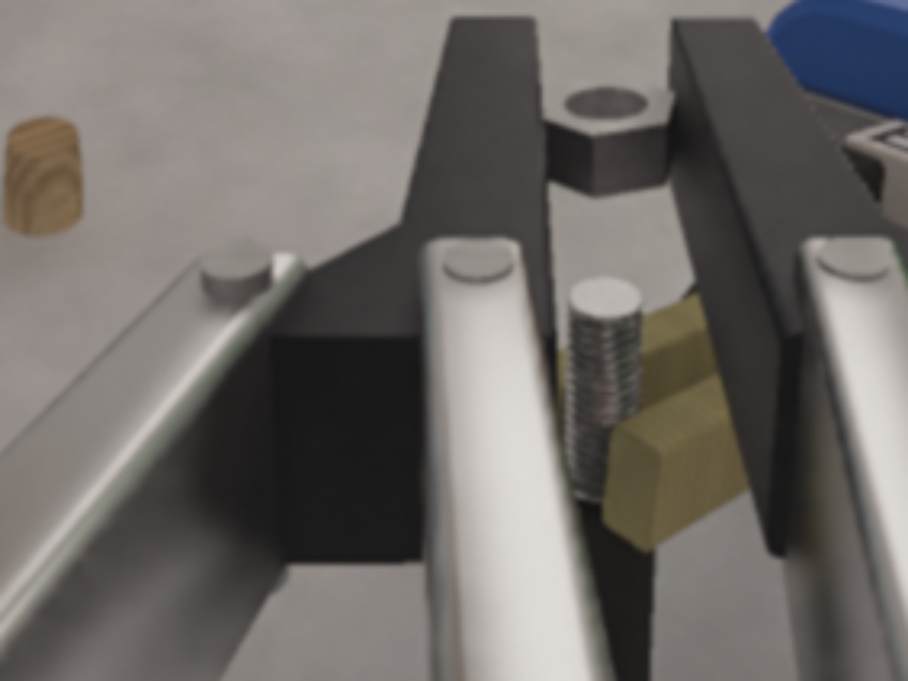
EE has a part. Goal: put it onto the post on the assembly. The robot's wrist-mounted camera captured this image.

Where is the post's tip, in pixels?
x=605, y=297
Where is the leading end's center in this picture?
x=606, y=166
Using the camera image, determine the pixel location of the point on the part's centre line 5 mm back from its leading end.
x=606, y=120
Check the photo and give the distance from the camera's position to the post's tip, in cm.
13.5 cm
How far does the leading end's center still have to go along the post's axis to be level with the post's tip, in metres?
0.0137 m
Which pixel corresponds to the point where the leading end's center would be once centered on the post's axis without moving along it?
x=609, y=173
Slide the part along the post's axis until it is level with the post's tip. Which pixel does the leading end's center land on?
x=603, y=288
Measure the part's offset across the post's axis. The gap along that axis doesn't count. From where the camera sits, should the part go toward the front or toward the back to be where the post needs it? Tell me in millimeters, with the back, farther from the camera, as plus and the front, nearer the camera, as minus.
-1.6 mm
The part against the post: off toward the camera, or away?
away
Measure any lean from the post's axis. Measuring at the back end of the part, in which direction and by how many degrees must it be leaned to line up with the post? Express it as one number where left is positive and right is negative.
-2°
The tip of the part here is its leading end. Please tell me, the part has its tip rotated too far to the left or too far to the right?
Too far to the right.
